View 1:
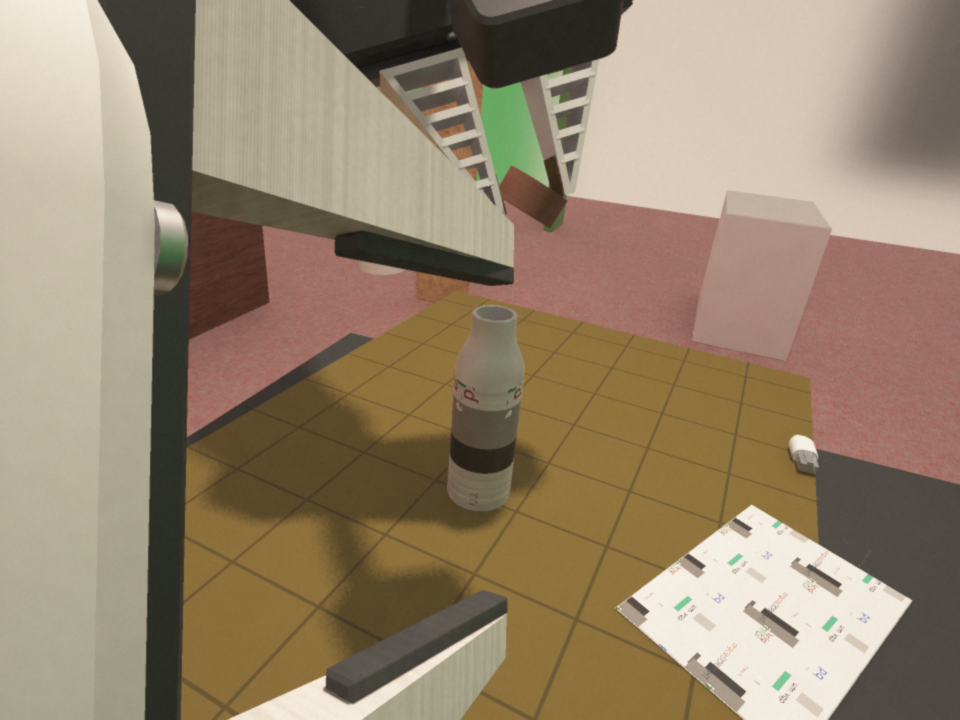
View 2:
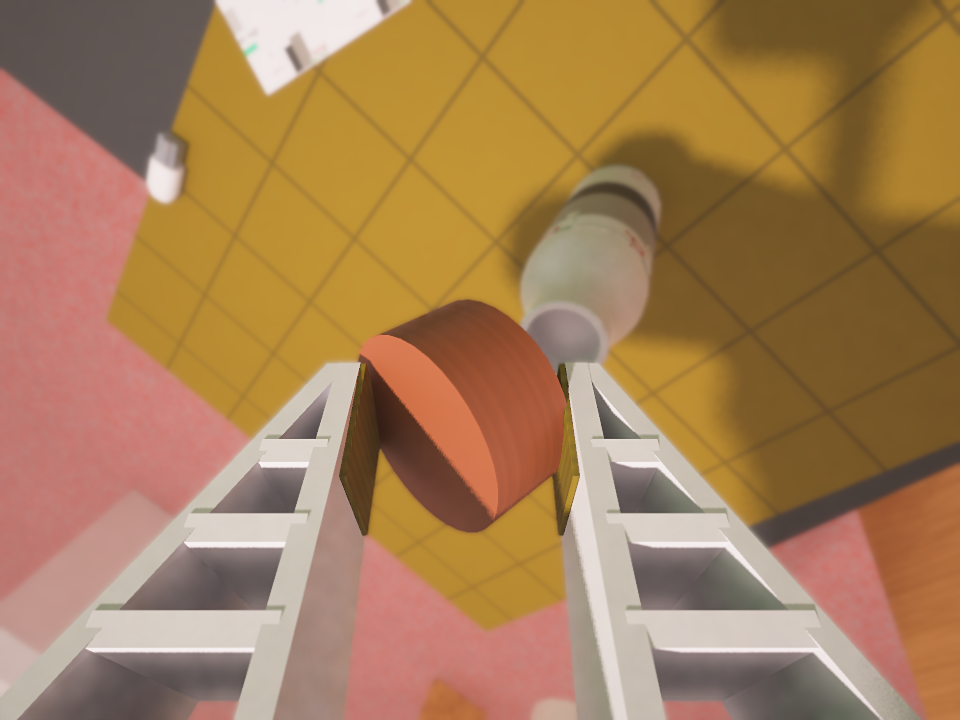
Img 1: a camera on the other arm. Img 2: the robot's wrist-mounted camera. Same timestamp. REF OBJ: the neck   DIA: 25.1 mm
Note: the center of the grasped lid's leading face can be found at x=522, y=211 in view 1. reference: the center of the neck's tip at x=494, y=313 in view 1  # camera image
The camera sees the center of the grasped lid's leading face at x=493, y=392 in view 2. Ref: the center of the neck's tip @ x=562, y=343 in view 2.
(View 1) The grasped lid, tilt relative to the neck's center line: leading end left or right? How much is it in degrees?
left, 26°
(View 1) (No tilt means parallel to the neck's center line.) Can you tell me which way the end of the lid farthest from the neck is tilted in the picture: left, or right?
Right
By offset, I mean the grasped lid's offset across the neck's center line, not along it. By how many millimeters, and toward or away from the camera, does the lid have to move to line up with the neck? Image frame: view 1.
24 mm away from the camera.
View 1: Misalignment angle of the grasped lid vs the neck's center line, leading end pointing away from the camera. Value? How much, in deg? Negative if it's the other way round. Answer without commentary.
-11
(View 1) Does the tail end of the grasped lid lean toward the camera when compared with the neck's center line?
no
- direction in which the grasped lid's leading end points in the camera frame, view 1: [-0.51, 0.82, 0.26]
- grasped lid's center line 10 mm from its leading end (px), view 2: x=444, y=422
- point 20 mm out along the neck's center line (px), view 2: x=546, y=383
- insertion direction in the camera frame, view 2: [0.31, -0.51, 0.80]
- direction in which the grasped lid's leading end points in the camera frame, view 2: [0.72, -0.40, 0.57]
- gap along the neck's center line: 62 mm
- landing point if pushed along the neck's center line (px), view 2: x=566, y=251
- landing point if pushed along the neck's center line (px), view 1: x=509, y=332
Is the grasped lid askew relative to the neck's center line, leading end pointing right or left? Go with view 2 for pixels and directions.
right
